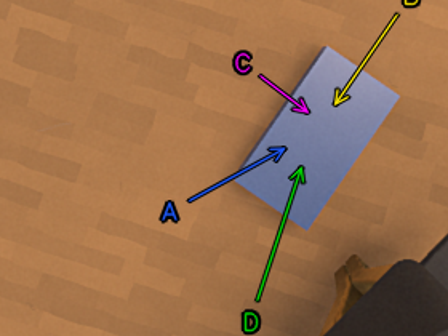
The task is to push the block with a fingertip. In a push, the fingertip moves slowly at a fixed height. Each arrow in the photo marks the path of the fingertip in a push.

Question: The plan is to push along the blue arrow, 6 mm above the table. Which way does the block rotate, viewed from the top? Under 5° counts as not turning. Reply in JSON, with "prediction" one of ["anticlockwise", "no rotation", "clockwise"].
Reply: {"prediction": "no rotation"}

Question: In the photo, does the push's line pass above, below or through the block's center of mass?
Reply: Through it

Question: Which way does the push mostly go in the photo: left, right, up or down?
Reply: right
